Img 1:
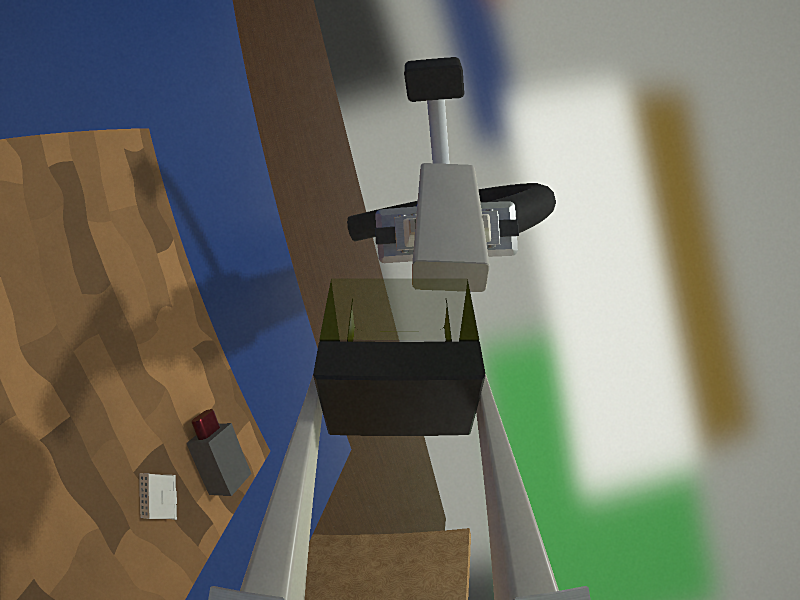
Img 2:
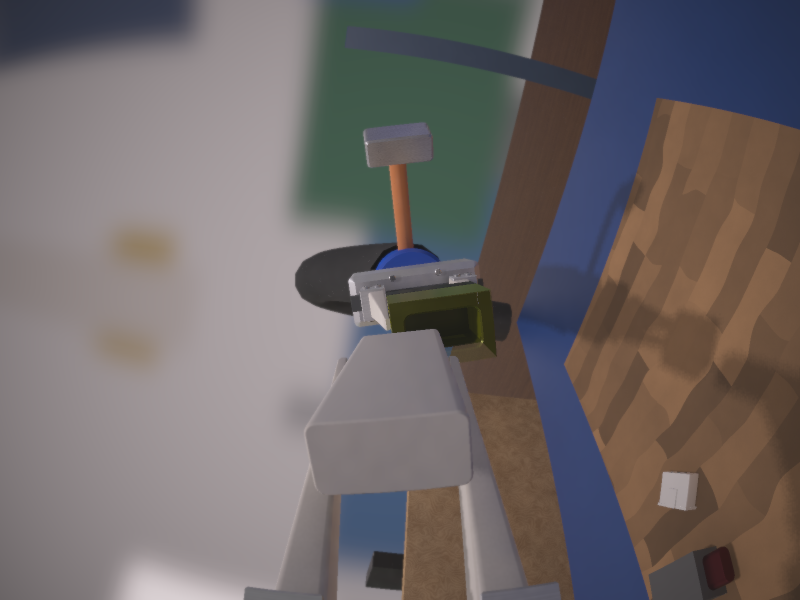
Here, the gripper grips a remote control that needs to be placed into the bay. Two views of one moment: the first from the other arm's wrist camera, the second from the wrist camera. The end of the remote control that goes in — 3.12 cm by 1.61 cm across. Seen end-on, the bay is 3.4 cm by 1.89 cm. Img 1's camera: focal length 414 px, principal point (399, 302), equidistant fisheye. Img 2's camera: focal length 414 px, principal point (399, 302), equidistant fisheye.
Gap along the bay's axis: 21.3 mm
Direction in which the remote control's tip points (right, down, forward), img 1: [-0.08, 0.70, -0.71]
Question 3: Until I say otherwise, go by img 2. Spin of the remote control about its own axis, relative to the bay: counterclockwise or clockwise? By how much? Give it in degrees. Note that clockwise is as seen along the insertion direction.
Clockwise, 1°
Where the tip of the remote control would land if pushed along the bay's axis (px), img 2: (398, 339)
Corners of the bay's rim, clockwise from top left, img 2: (404, 316), (479, 305), (482, 346), (409, 357)
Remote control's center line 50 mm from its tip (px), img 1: (448, 211)
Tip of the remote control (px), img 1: (450, 277)
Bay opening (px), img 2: (444, 331)
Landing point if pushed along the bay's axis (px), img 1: (455, 312)
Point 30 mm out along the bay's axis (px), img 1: (399, 263)
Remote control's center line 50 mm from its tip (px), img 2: (396, 391)
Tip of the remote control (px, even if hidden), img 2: (401, 352)
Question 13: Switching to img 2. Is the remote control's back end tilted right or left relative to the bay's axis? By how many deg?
Left, 5°
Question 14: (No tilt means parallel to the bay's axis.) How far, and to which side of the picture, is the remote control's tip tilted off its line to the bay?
5° to the right
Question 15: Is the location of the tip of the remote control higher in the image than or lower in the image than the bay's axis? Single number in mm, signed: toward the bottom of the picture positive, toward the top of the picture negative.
3.4
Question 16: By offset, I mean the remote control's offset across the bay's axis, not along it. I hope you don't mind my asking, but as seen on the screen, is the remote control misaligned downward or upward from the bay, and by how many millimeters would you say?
Downward, 3.4 mm
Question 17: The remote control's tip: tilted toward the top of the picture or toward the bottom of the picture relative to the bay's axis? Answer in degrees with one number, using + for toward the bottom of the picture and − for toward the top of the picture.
2
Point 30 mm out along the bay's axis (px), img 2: (456, 348)
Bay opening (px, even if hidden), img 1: (399, 311)
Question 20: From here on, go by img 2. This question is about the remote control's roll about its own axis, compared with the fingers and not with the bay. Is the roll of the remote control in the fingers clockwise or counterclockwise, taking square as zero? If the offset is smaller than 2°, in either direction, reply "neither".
Counterclockwise
